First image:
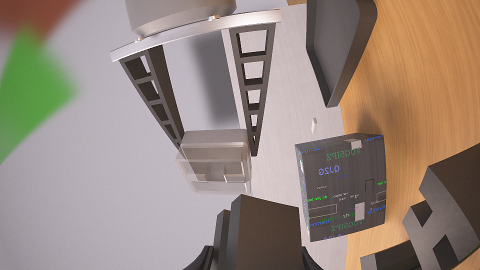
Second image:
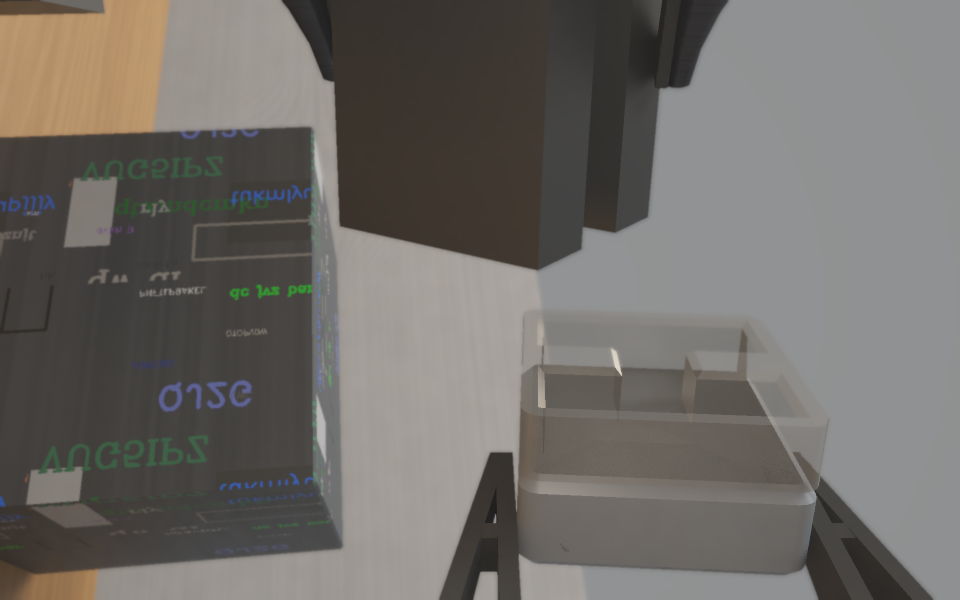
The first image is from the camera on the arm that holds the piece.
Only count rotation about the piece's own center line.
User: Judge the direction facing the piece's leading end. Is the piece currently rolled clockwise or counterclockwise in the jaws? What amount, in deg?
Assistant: counterclockwise, 28.7 degrees

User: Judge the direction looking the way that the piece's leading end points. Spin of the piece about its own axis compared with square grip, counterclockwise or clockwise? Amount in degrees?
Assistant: clockwise, 28.7 degrees

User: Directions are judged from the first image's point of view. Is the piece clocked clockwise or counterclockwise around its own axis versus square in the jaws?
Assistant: clockwise

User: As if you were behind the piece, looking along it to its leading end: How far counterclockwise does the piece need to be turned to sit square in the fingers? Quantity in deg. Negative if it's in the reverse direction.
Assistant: 28.7
